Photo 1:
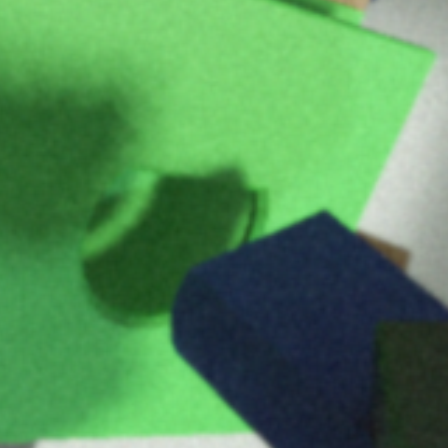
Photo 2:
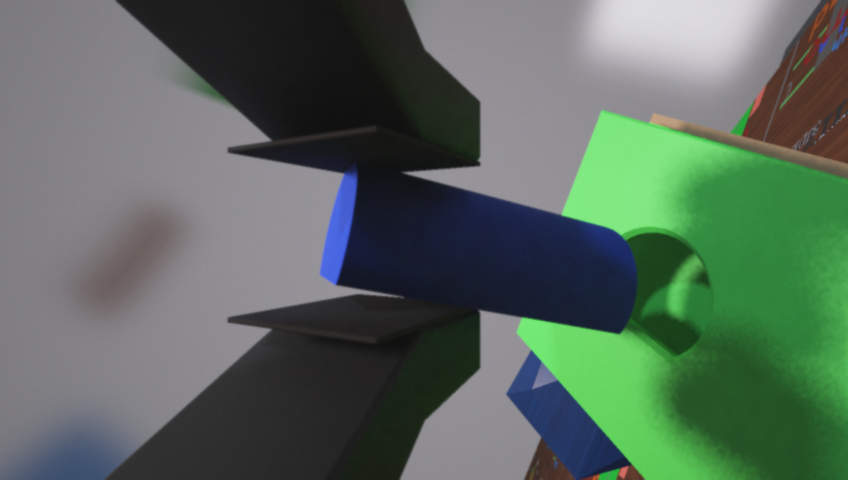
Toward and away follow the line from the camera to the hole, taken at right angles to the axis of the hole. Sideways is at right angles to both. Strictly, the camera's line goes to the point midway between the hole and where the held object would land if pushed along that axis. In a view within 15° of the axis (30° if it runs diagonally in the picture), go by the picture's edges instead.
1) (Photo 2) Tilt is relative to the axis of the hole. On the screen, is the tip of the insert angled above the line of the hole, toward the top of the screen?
No
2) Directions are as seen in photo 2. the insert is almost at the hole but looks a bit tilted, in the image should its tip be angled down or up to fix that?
its tip should be angled up.
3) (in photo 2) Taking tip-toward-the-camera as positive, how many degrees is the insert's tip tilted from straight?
6 degrees
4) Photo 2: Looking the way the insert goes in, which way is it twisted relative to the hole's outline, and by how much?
Counterclockwise, 25°
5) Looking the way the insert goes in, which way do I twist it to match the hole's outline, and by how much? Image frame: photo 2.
Clockwise, 25°
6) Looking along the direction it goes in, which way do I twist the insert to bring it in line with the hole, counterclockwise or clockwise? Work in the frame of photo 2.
Twist it 25° clockwise.
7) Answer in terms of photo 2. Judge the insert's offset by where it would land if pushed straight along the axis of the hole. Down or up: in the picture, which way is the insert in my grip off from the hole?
up
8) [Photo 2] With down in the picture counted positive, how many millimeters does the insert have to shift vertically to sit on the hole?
0.9 mm
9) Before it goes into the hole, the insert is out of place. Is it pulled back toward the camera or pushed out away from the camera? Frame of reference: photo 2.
Pushed out
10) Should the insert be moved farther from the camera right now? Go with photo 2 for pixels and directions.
No
